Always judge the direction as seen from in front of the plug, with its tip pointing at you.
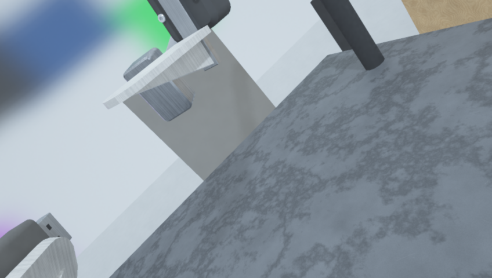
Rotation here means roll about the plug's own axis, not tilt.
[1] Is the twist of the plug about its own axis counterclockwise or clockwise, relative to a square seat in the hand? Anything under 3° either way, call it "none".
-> Clockwise
